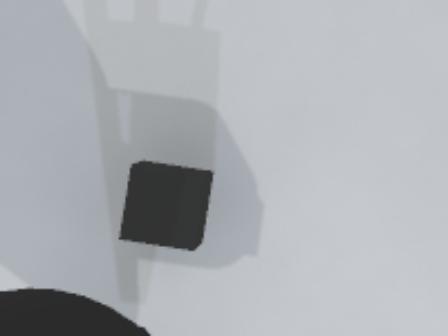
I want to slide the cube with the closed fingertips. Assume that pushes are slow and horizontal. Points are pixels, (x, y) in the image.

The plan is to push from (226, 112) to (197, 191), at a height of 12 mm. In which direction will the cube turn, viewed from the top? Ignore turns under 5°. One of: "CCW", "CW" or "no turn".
CW
